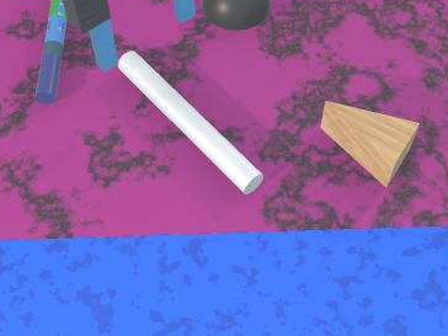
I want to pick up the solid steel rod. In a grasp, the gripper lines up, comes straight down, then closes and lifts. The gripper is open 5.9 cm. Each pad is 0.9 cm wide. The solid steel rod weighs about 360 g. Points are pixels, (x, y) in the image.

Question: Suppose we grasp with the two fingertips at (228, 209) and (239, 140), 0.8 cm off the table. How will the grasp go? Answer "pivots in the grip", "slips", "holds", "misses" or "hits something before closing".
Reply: pivots in the grip
